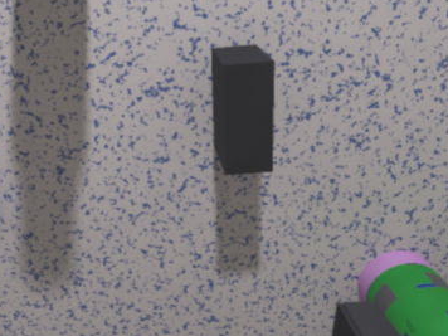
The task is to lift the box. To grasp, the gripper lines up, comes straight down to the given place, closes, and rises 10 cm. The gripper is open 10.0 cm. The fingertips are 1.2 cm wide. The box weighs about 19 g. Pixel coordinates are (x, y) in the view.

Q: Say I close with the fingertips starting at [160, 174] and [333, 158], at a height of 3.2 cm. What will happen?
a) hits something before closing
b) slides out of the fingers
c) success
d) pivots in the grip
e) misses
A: c
